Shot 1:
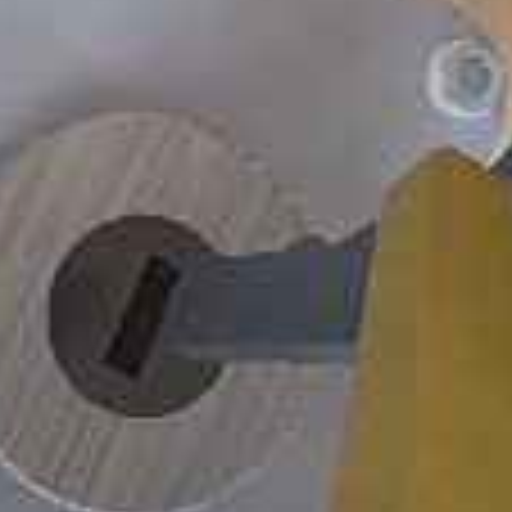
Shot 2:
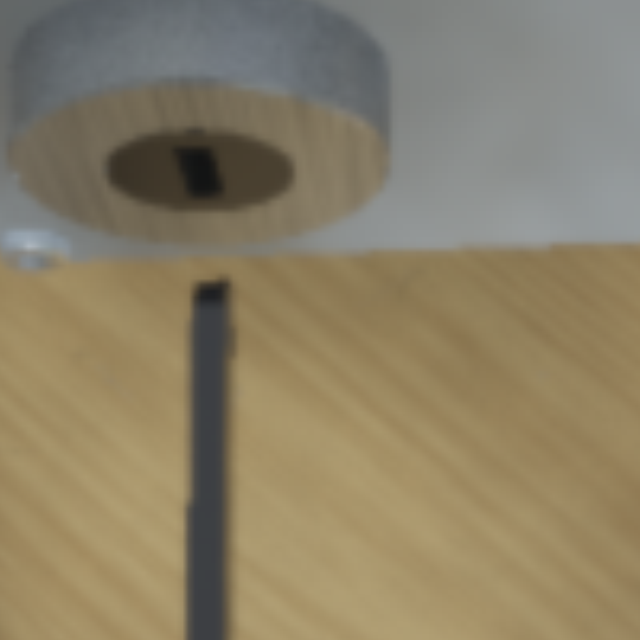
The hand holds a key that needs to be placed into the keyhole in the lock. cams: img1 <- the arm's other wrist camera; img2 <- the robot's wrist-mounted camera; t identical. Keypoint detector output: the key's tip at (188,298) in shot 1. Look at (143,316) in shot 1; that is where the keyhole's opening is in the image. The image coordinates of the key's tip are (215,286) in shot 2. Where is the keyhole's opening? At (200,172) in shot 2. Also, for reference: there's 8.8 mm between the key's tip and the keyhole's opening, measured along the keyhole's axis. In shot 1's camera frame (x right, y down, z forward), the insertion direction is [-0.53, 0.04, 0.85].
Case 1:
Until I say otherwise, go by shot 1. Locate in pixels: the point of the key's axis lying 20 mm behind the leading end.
(332,292)
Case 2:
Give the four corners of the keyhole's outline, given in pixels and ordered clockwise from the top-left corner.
(151,252), (185,270), (136,380), (101,363)
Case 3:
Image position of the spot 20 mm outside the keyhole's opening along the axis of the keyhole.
(276,312)
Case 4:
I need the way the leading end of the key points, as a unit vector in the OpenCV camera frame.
[-0.53, 0.04, 0.85]
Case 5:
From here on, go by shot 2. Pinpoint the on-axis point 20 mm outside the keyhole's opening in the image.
(195,431)
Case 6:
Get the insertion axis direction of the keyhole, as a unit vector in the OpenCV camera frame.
[-0.02, -0.93, 0.36]
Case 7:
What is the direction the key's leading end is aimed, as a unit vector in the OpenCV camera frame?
[-0.02, -0.93, 0.36]
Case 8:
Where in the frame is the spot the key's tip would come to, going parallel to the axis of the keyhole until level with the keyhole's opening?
(216,175)
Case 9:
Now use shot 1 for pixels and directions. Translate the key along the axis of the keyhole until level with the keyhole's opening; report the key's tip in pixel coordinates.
(134,300)
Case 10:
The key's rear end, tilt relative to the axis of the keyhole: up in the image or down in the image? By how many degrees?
0°
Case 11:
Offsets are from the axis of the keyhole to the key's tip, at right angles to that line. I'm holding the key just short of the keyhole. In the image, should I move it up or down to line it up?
down
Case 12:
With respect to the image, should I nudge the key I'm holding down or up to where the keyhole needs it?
down
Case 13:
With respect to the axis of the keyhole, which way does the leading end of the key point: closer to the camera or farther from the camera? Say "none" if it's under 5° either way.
none
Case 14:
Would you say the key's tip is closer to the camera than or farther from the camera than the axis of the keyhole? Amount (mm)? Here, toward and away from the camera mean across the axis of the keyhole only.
Closer, 0.7 mm
